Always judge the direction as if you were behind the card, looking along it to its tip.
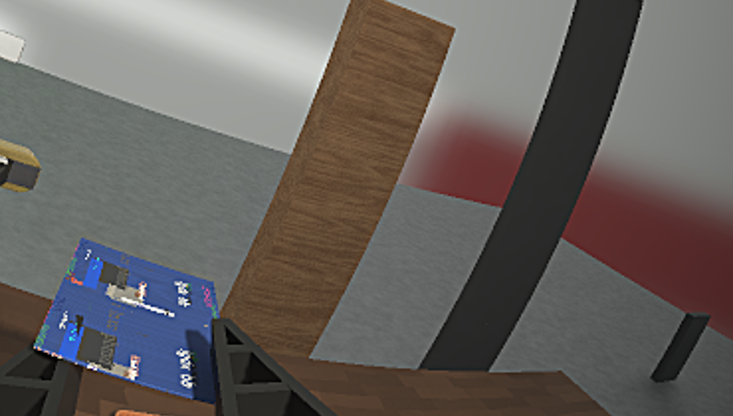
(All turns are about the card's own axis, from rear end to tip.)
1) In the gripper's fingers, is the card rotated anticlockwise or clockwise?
Clockwise

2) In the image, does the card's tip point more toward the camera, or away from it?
Away
